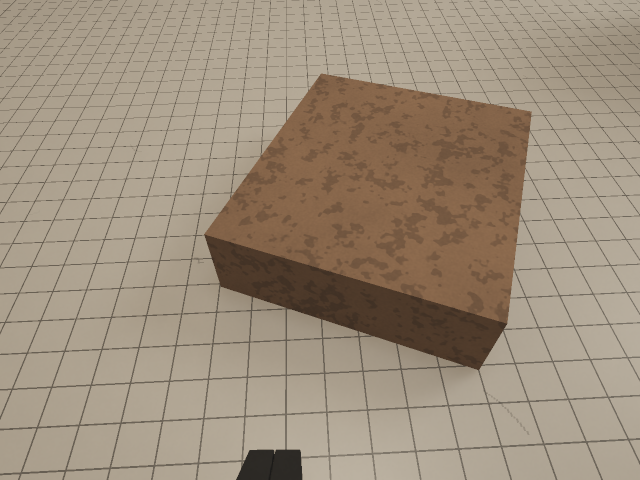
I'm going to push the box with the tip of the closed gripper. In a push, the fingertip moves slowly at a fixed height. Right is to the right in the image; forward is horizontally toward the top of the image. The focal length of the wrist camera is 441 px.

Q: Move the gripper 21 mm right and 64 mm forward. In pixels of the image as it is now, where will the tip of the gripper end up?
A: (359, 232)

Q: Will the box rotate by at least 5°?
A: No.

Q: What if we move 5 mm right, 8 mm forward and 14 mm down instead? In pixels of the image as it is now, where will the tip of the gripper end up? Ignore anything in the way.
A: (302, 449)

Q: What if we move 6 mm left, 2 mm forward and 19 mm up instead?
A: (229, 433)
